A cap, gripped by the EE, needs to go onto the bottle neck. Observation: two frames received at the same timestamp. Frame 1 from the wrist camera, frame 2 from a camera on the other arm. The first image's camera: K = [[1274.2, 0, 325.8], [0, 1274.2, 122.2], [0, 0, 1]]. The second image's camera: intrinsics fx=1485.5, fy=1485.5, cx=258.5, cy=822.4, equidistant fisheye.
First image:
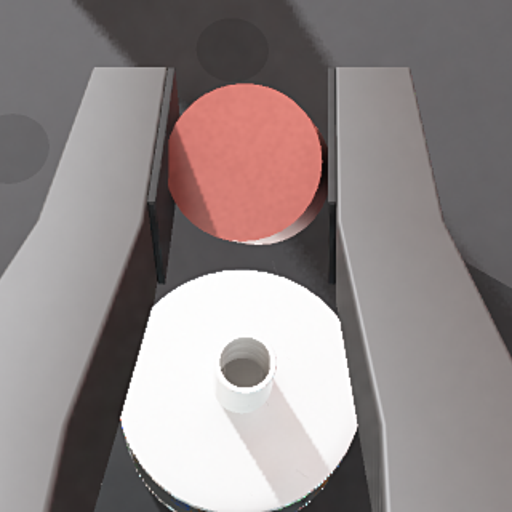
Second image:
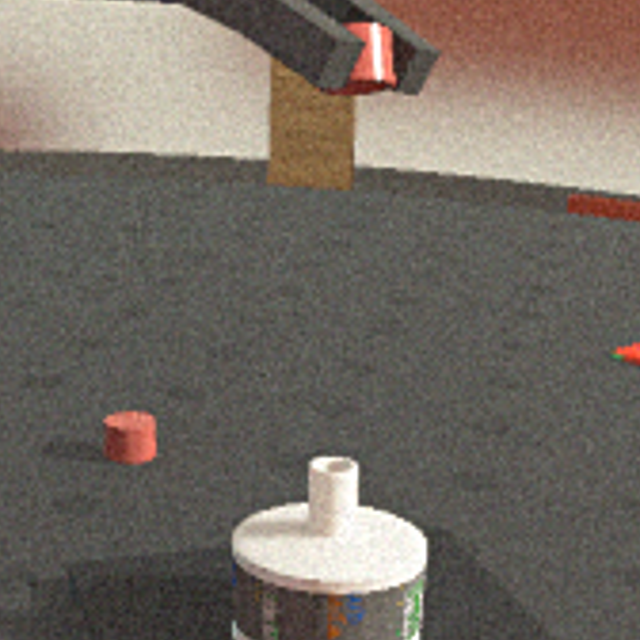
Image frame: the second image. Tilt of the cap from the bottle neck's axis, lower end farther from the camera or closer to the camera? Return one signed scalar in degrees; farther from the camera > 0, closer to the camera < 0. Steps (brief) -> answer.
If it were straight, the cap would be seen about 84° from end-on
It's seen about 103° from end-on
Its top leans 103 - 84 = 19° farther from the camera, so its lower end points closer to the camera
=> -19
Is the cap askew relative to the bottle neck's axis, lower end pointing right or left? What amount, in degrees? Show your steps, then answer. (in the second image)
Lower end at (355, 87)
10 mm back along its center line: (351, 42)
If it were straight, that would be at (357, 41)
The difference has a component of 5.8 px left
At about 4.88 px/mm, that's 5.8 / 4.88 = 1.2 mm
Its top leans asin(1.2 / 10) = 7° that way, so its lower end points right
=> right, 7 degrees
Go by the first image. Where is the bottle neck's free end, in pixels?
(245, 362)
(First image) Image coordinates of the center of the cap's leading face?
(259, 172)
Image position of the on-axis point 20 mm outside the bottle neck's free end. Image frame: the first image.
(250, 330)
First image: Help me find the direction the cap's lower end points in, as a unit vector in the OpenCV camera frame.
[0.09, 0.12, 0.99]
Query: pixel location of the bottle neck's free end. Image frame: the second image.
(333, 464)
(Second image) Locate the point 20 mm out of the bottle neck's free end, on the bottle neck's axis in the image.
(337, 380)
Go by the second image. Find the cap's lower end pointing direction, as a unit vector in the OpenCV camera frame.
[0.08, 0.96, 0.25]
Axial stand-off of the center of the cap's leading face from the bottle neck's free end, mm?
85.0 mm
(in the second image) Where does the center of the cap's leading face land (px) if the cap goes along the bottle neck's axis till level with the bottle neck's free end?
(338, 463)
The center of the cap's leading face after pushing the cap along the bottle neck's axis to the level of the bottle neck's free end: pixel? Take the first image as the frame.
(235, 362)
